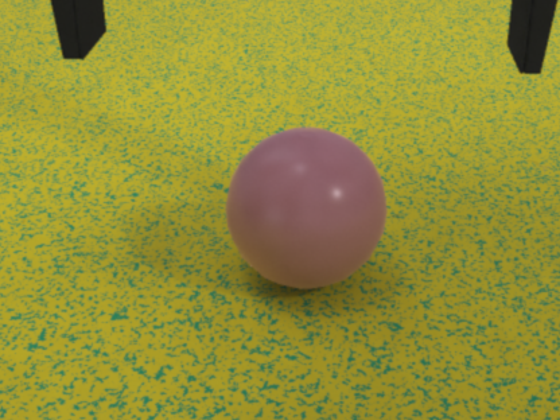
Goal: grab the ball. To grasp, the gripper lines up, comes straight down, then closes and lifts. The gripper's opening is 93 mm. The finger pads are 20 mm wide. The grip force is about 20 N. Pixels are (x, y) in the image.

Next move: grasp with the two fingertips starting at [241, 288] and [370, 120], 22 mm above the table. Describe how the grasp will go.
It's held firmly, and lifts cleanly.
